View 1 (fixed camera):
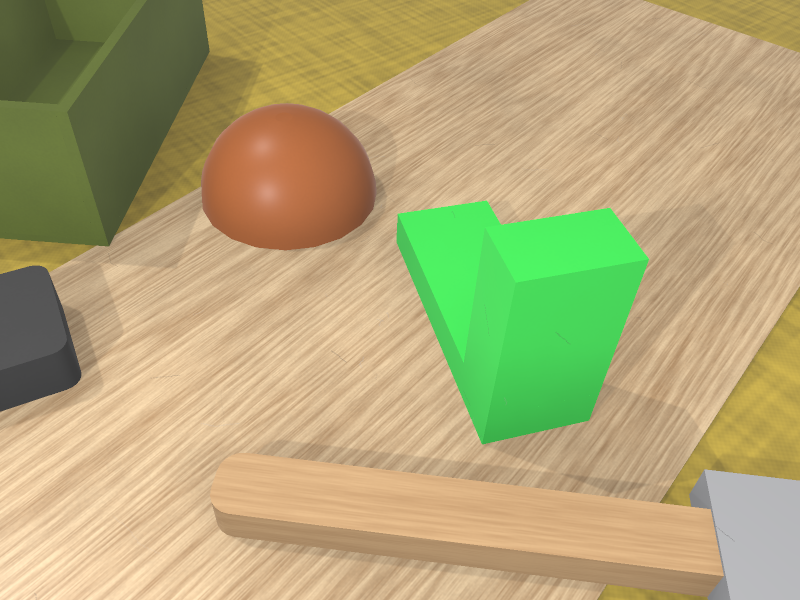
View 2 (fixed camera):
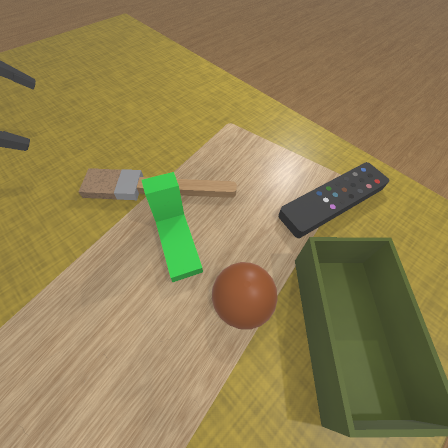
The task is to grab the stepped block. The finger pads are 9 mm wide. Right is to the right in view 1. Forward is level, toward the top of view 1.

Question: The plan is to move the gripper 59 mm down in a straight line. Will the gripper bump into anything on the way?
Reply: No
